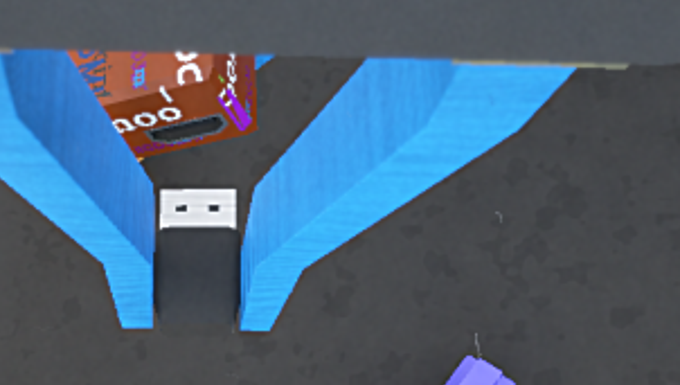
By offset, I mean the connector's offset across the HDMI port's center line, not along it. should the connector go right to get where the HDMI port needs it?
no

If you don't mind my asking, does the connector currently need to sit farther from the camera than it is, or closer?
closer

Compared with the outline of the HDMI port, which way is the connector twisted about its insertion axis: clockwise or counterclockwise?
It's twisted clockwise.
